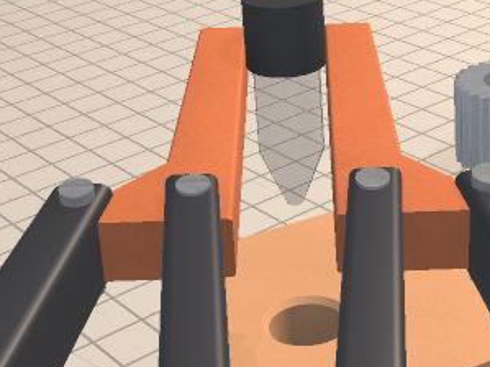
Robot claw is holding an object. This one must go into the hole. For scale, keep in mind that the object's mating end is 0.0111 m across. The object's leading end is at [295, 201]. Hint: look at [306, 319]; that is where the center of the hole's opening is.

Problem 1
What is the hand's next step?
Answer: Shift the object 4.1 mm closer to the camera. Then guide it straight in.
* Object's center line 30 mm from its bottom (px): [284, 37]
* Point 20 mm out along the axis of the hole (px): [300, 216]
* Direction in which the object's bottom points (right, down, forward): [0.05, 0.95, 0.30]
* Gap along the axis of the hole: 20.7 mm
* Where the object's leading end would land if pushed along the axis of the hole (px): [302, 307]
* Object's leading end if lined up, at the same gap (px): [300, 212]
